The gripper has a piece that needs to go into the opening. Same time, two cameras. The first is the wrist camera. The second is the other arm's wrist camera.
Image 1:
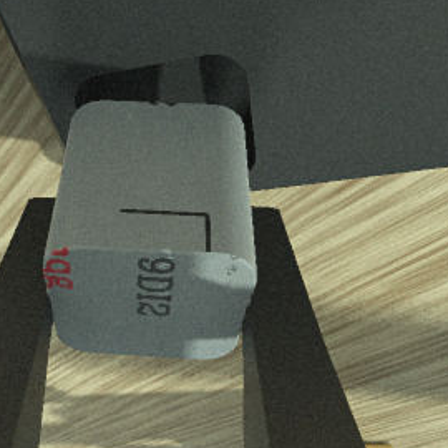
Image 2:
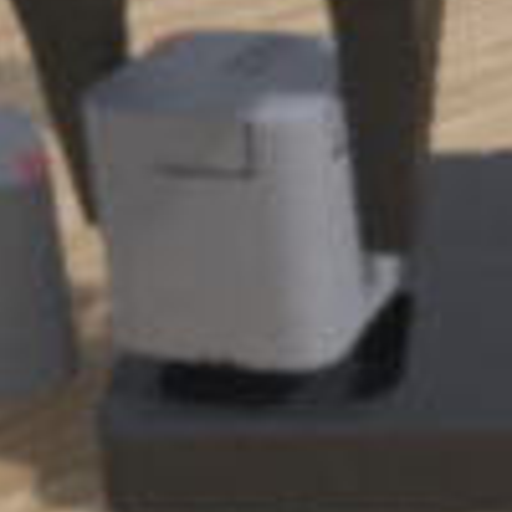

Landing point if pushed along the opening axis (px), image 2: (262, 350)
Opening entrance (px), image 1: (168, 133)
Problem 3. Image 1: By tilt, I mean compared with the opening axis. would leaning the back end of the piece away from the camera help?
yes
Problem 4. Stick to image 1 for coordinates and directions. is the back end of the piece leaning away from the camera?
no
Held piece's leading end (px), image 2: (258, 309)
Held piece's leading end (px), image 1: (154, 167)
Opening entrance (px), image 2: (288, 340)
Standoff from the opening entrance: 5.9 mm
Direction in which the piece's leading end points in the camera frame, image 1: [0.08, -0.79, 0.60]
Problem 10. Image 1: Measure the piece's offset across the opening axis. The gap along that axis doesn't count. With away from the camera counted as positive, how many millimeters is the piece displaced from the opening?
3.1 mm
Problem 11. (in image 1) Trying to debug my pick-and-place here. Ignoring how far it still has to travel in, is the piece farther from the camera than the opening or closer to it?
Farther
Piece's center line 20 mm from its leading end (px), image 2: (244, 160)
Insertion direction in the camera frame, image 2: [0.08, 0.90, 0.42]
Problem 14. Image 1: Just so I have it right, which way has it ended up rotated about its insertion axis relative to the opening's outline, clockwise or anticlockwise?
Clockwise
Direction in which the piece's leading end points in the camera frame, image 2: [0.07, 0.92, 0.39]
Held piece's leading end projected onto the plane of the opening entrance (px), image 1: (155, 145)
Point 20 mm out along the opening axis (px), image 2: (274, 197)
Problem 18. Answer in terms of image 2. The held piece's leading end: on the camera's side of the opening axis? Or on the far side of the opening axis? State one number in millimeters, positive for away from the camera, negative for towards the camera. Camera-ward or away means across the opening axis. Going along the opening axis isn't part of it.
-1.9
